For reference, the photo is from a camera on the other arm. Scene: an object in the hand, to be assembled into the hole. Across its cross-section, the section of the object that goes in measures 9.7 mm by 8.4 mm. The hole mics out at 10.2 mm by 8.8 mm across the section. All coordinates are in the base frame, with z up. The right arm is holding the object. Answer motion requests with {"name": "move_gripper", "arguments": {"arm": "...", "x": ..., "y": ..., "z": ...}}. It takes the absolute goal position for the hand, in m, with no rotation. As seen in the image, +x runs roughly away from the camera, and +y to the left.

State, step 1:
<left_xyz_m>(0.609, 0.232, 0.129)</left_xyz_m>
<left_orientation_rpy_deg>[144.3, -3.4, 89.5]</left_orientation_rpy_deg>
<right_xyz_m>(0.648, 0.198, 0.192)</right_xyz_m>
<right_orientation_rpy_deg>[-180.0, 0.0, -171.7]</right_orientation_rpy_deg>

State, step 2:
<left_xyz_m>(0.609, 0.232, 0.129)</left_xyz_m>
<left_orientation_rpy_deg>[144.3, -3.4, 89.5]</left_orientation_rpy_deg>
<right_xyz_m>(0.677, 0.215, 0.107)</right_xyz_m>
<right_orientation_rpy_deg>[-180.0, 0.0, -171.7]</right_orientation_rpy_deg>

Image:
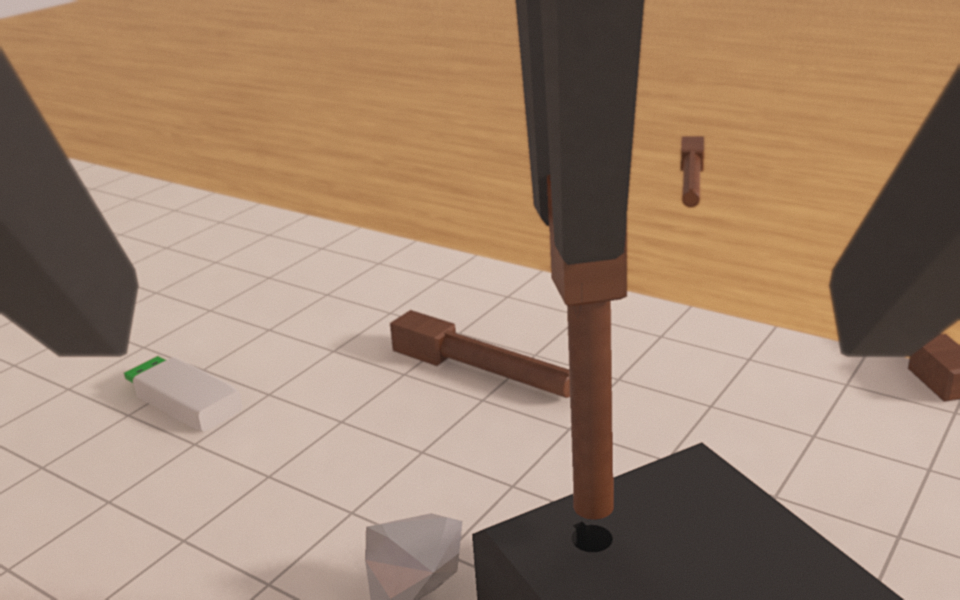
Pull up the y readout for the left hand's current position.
0.232
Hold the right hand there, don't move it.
{"name": "move_gripper", "arguments": {"arm": "right", "x": 0.677, "y": 0.215, "z": 0.107}}
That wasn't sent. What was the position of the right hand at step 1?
(0.648, 0.198, 0.192)
